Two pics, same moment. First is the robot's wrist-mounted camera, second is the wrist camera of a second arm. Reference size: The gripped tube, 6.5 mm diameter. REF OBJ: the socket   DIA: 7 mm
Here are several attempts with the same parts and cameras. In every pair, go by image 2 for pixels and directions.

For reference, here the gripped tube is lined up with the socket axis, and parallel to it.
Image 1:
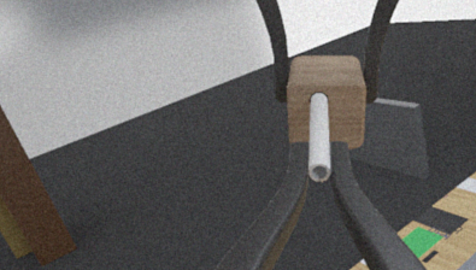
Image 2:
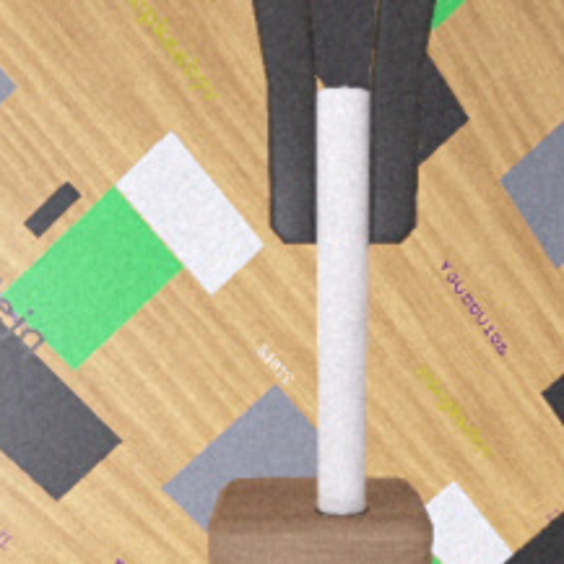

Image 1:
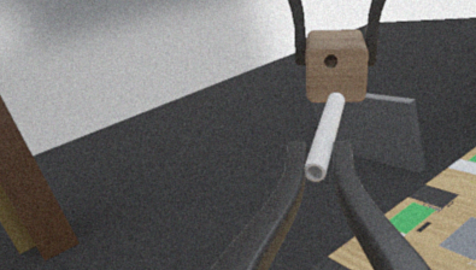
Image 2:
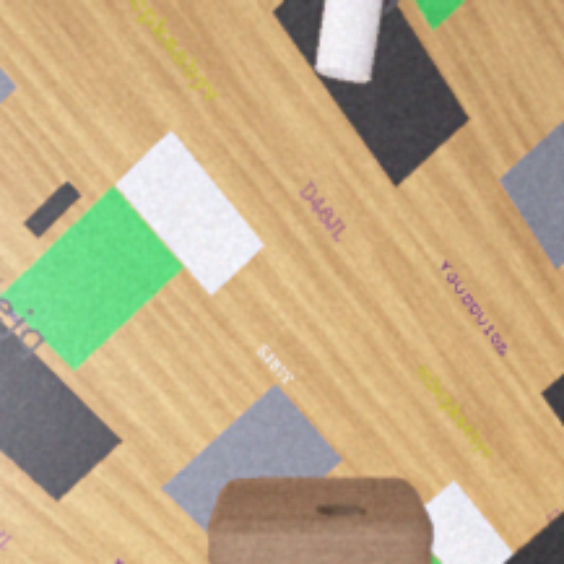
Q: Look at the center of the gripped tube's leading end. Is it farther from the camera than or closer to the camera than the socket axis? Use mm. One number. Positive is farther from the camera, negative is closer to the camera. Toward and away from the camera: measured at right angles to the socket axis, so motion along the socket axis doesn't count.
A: -2
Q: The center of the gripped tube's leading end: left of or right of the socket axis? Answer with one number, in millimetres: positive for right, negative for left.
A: 0
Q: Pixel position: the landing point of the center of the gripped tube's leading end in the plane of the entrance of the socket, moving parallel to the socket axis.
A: (341, 513)
